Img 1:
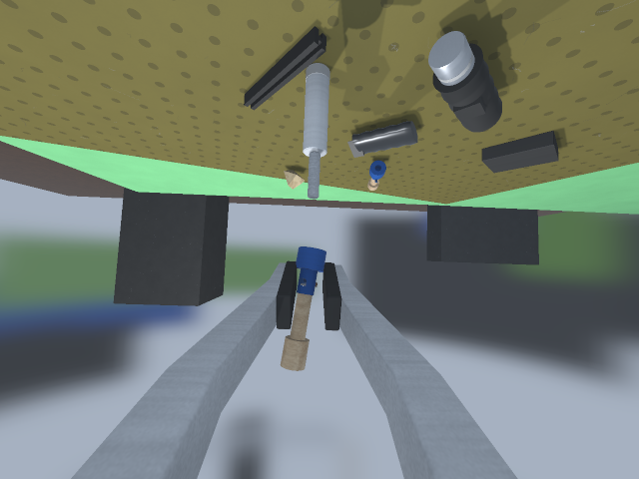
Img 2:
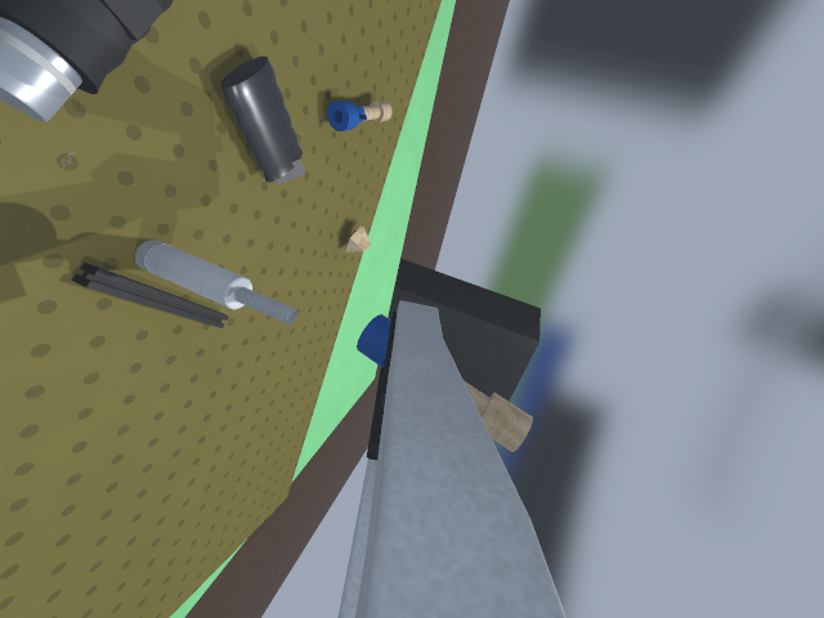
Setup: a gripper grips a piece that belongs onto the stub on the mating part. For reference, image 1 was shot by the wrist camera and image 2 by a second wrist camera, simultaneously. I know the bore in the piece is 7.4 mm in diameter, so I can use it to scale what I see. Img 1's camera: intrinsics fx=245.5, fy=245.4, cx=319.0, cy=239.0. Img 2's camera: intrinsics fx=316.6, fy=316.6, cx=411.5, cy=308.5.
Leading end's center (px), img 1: [312, 249]
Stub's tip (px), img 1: [313, 197]
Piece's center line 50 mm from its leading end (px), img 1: [298, 332]
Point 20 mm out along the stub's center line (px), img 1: [311, 231]
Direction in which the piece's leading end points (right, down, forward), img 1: [0.16, -0.97, 0.19]
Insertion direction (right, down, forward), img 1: [0.04, -1.00, 0.07]
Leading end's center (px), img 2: [370, 332]
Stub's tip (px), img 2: [293, 317]
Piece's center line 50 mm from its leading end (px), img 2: [476, 403]
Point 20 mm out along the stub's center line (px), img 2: [334, 335]
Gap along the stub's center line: 30.8 mm
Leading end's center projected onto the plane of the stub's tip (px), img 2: [308, 306]
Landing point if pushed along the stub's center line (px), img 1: [314, 201]

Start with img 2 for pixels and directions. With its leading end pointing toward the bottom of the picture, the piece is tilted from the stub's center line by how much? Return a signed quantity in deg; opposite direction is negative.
-10

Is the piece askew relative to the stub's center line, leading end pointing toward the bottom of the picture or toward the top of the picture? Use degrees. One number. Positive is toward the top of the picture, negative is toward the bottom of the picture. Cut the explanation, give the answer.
10

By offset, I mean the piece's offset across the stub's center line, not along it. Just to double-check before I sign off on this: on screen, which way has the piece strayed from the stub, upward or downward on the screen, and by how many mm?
Upward, 6.8 mm

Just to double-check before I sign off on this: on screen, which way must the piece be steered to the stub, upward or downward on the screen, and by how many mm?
Downward, 6.8 mm

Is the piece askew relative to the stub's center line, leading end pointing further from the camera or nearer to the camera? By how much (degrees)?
Further, 1 degree

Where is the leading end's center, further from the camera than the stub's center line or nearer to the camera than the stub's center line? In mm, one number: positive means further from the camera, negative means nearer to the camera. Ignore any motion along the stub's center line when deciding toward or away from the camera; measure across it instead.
7.0

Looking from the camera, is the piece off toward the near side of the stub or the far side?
Far side

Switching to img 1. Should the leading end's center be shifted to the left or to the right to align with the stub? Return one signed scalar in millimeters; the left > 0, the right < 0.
0.9

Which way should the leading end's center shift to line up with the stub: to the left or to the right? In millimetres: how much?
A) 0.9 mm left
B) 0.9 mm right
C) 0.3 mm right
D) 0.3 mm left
A

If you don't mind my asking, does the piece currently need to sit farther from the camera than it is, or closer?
closer

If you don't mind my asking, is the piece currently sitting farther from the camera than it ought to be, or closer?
farther
